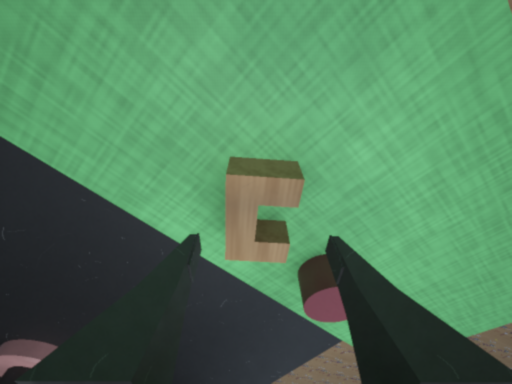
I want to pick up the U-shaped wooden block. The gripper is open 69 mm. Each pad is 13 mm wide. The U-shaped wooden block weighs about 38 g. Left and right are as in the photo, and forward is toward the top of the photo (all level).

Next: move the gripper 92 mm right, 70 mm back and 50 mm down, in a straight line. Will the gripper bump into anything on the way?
Yes.

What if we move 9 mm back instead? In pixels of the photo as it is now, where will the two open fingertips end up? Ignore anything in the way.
(202, 252) and (324, 253)

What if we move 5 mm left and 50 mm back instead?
(202, 295) and (306, 296)

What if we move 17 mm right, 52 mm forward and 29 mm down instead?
(231, 129) and (361, 132)
